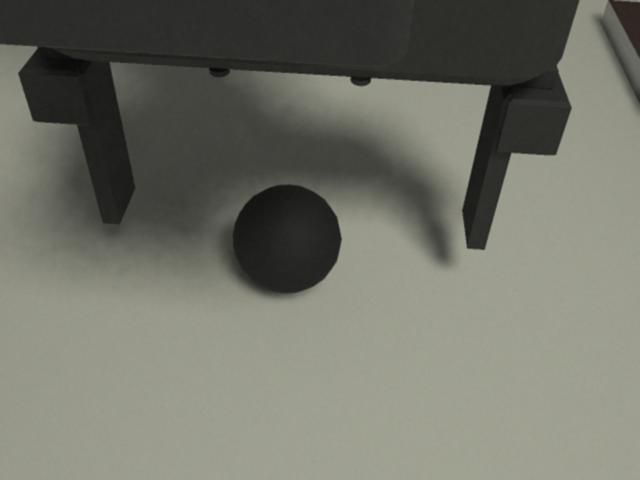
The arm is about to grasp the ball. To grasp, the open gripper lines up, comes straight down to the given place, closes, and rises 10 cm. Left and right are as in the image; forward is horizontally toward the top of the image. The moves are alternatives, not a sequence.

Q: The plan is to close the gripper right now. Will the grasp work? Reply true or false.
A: true

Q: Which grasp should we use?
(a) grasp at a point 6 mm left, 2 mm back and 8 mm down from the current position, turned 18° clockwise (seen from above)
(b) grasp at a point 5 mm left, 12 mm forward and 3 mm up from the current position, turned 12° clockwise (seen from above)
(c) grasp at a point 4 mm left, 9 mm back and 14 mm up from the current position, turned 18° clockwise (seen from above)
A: (a)

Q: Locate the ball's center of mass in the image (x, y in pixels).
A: (287, 238)
